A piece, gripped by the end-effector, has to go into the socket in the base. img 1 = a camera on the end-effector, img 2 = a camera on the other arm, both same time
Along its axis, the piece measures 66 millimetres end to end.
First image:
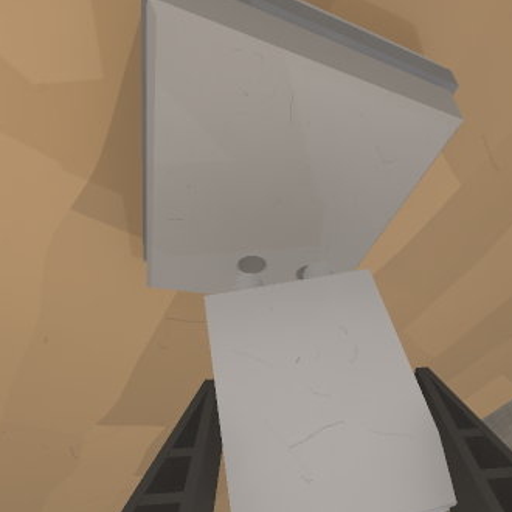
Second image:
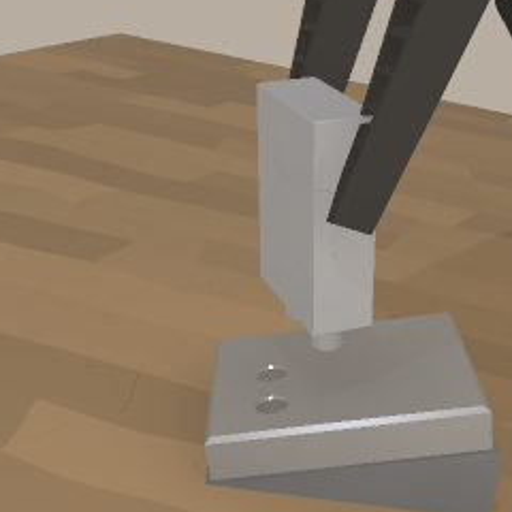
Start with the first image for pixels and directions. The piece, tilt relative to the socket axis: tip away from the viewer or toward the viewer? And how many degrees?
away, 5°

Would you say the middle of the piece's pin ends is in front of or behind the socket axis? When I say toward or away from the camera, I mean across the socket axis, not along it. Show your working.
The first image: tip at (282, 276), socket at (281, 270)
The second image: tip at (313, 330), socket at (271, 388)
Let g be the gap along the axis, d the offset away from the first image's camera, and s the offset to the right in the first image
s ≈ 0.1 mm
In the first image it looks 1.6 mm out along the axis: 0.78 g + 0.63 d = 1.6
In the second image it looks 14.0 mm across the axis (right is positive): -0.95 d + 0.32 s = 14.0
Solving: g = 13.9 mm, d = -14.7 mm
So: in front

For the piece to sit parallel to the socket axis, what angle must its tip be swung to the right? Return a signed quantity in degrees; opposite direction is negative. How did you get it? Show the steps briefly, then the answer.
Tip at (282, 276)
50 mm back along its center line: (330, 454)
If it were straight, that would be at (306, 463)
The difference has a component of 24.2 px to the right
At about 4.74 px/mm, that's 24.2 / 4.74 = 5.1 mm
Its back end leans asin(5.1 / 50) = 6° that way, so its tip points to the left
So: 6

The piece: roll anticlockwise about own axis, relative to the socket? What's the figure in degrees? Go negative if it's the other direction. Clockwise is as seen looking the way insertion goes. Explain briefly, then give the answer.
Across its tip, its midline runs from (232, 285) to (331, 268)
Matched to the socket, that would run from (232, 272) to (327, 280)
So it's rolled about 20° anticlockwise
So: 20
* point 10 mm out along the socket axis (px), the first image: (284, 296)
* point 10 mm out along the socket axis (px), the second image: (266, 357)
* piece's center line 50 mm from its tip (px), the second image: (314, 158)
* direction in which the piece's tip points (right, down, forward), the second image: [0.02, 0.87, 0.49]
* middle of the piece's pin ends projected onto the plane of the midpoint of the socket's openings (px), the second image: (318, 374)
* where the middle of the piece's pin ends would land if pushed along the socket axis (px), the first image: (277, 237)

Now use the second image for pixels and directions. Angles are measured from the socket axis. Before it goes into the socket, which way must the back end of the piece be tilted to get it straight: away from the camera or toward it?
The back end must be tilted 4° away from the camera.

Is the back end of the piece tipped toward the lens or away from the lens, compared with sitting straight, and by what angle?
Toward the lens, 4°
